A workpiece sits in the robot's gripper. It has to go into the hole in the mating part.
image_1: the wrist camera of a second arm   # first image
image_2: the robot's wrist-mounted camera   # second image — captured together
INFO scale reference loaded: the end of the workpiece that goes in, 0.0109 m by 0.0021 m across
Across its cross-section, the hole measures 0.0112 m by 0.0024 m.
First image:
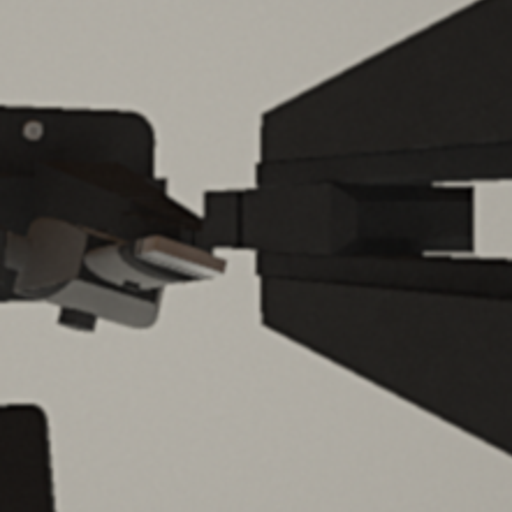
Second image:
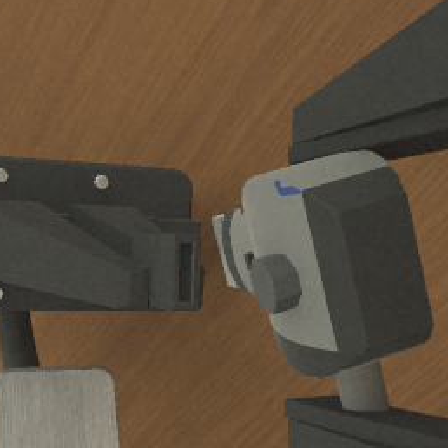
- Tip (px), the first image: (192,255)
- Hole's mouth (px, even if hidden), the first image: (263,219)
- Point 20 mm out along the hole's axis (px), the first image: (180,219)
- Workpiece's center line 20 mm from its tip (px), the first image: (127,268)
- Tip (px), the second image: (225,249)
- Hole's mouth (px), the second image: (186,272)
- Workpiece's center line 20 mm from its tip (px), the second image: (279,256)
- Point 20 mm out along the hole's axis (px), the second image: (236,276)
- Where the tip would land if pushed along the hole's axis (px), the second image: (164,249)
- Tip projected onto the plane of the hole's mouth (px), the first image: (298,264)
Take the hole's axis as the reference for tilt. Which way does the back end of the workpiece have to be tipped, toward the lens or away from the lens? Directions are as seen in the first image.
Away from the lens
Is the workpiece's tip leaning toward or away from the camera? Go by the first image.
It's leaning away from the camera.
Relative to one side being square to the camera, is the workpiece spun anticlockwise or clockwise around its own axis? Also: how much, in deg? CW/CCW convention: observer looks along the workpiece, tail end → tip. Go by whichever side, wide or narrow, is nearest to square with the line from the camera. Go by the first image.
Anticlockwise, 26 deg
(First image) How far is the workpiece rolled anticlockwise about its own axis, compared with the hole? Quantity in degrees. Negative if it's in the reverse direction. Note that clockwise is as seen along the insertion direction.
18
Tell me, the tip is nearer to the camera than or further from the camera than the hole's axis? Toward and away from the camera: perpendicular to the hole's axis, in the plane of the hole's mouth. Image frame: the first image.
Further
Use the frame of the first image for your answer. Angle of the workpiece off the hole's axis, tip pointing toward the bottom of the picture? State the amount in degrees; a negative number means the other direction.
-7
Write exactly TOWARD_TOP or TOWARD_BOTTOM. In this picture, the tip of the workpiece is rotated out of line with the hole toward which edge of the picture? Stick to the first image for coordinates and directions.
TOWARD_TOP
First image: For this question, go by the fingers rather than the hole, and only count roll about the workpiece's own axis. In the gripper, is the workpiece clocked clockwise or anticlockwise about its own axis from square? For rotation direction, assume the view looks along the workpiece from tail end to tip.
Anticlockwise
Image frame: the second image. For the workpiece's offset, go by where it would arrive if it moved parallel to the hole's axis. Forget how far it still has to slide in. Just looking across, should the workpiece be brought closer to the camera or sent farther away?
farther away
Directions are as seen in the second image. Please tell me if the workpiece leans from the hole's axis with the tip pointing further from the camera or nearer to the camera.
Further
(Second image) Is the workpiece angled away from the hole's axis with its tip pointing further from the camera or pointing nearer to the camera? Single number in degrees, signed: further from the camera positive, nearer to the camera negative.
7
